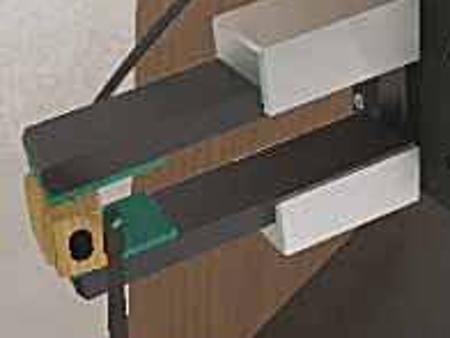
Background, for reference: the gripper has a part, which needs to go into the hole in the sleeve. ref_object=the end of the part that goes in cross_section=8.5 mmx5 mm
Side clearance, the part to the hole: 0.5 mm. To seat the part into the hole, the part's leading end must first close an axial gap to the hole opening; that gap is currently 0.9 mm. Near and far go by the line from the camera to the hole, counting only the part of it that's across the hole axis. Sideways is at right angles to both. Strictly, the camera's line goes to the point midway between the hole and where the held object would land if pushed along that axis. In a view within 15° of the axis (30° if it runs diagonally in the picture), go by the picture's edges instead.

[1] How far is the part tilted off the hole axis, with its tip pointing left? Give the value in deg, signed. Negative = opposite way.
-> -16

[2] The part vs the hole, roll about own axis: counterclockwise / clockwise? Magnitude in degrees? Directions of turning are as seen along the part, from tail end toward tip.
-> clockwise, 4°

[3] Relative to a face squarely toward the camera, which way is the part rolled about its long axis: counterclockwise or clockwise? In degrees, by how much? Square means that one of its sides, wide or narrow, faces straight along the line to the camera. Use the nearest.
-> clockwise, 1°

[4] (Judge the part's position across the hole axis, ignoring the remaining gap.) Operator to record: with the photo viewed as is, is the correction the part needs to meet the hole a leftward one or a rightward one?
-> Leftward

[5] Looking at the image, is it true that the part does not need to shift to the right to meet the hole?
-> Yes

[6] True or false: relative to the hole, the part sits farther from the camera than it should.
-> False

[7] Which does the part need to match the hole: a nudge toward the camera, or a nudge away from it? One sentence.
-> It needs a nudge away from the camera.

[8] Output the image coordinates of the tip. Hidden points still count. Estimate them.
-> [112, 221]

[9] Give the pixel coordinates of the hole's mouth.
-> [81, 245]

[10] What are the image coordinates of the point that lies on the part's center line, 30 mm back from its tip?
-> [116, 306]

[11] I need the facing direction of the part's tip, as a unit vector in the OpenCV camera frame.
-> [-0.02, -0.48, 0.87]

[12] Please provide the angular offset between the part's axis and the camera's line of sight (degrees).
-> 35°

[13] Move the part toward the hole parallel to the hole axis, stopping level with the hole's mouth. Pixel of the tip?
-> [111, 219]
